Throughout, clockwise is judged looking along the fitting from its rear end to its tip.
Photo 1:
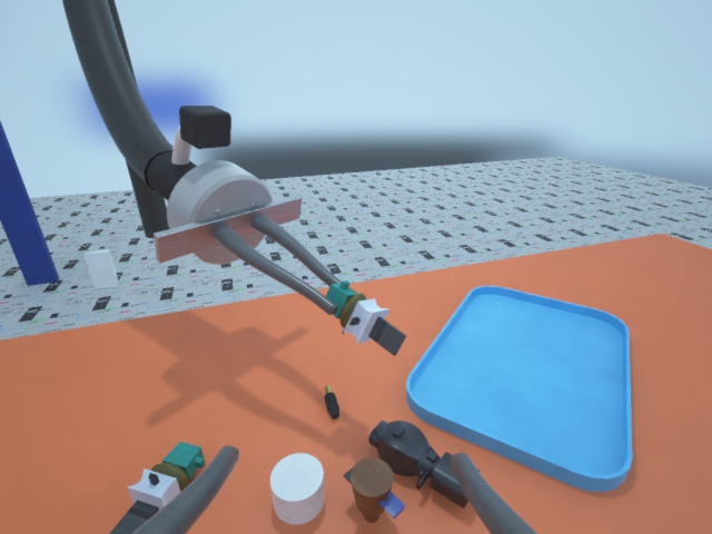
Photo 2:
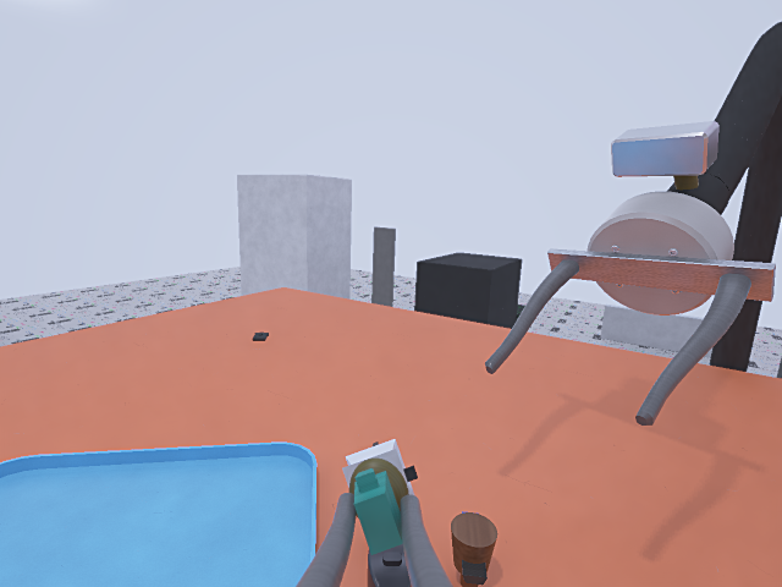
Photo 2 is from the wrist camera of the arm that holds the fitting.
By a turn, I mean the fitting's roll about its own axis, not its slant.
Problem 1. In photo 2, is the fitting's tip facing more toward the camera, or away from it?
Away
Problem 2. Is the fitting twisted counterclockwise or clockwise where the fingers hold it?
Counterclockwise
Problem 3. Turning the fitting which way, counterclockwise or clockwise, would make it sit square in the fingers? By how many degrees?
Clockwise, 21°
